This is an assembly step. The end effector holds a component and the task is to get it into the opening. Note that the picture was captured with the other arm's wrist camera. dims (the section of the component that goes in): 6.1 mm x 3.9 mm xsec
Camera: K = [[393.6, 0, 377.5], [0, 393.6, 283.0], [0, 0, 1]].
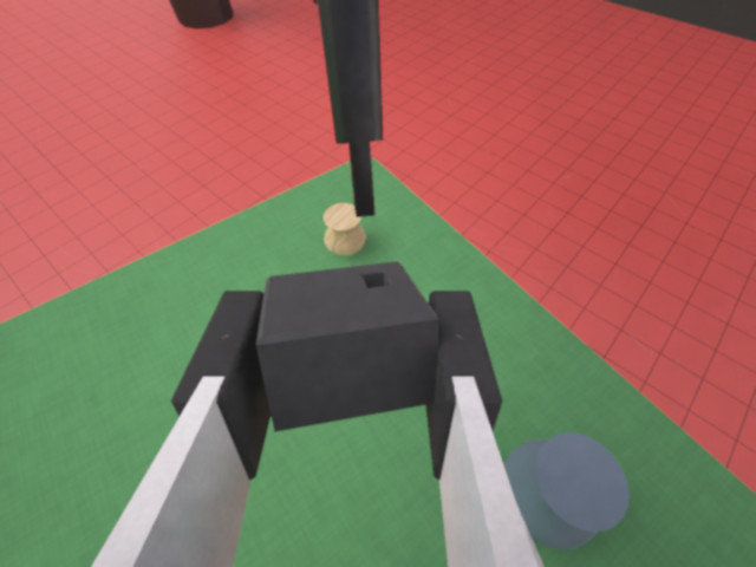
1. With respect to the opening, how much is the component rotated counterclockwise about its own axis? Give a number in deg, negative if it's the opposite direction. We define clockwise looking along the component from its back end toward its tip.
-5
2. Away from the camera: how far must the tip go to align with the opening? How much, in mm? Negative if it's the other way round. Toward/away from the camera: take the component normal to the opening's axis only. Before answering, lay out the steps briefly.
Tip at (364, 212), opening at (375, 278)
Gap along the axis ≈ 8.0 mm
Pushed straight in, it lands at (367, 250)
Its miss has a component of 28.8 px farther from the camera
Scale that way ≈ 1.92 px/mm
Offset = 28.8 / 1.92 = 15.0 mm
Answer: -15.0
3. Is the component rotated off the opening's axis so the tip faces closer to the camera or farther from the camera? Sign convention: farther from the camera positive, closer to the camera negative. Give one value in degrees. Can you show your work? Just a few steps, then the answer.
If it were straight, the component would be seen about 76° from end-on
It's seen about 74° from end-on
Its back end leans 76 - 74 = 2° closer to the camera, so its tip points farther from the camera
Answer: 2
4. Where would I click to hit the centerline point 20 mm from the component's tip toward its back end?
(355, 104)
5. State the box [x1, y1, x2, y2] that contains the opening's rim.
[361, 270, 391, 287]
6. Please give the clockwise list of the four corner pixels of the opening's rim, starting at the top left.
(361, 273), (383, 270), (391, 284), (367, 287)
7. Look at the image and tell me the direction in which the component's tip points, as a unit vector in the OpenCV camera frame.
[0.07, 0.90, 0.44]
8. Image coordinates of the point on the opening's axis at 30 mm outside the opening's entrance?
(365, 88)
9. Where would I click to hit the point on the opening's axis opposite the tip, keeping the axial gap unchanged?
(373, 234)
